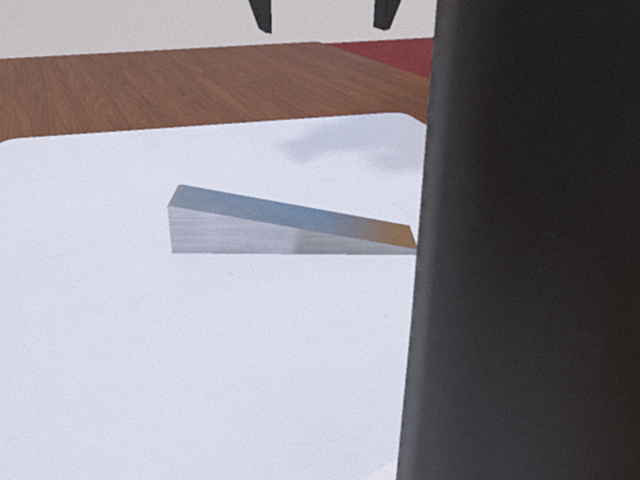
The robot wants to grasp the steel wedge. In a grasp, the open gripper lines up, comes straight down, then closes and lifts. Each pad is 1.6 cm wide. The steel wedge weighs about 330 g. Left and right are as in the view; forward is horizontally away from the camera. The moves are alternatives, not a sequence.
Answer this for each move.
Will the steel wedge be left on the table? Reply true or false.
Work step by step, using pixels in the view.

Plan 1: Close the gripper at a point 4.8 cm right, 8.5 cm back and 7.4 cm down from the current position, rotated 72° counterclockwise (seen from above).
Open fingertips: [411, 189] and [433, 243]
Their height above the table: 1.3 cm
Way in: clear.
Between the pads: nothing. They close 1.0 cm short of it.
Answer: true

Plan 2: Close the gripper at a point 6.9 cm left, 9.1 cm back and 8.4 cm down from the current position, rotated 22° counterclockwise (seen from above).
Open fingertips: [115, 253] and [236, 217]
Their height above the table: 0.3 cm
Way in: clear.
The fingers overlap it by 2.1 cm from their tips.
They meet a corner or a slope.
That's too steep for friction to hold.
Answer: true

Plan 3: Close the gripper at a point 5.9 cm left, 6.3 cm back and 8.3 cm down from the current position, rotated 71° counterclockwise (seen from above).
Open fingertips: [198, 237] and [220, 187]
Their height above the table: 0.4 cm
Way in: a finger hits the steel wedge at [178, 199].
Answer: true

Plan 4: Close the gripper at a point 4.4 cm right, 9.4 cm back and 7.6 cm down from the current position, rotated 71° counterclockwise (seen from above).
Open fingertips: [423, 258] and [405, 199]
Their height above the table: 1.1 cm
Way in: clear.
Between the pads: nothing. They close 0.6 cm short of it.
Answer: true

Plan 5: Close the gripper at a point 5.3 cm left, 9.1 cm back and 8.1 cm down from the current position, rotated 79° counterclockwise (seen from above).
Open fingertips: [214, 202] and [210, 260]
Their height above the table: 0.6 cm
Way in: clear.
The fingers overlap it by 1.7 cm from their tips.
Width at the pads: 2.8 cm
Once gripped, the pads press on it about 5° from head-on.
Weight: about 330 g
Center of mass: [264, 226], 2.6 cm horizontally from the middle of where it's gripped
The pads can hold that.
Answer: false

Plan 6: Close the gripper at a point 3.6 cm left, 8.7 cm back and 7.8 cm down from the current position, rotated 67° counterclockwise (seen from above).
Open fingertips: [235, 251] and [259, 195]
Their height above the table: 0.9 cm
Way in: clear.
The fingers overlap it by 1.1 cm from their tips.
Width at the pads: 2.7 cm
Once gripped, the pads press on it head-on.
Weight: about 330 g
Center of mass: [264, 226], 0.9 cm horizontally from the middle of where it's gripped
The pads can hold that.
Answer: false
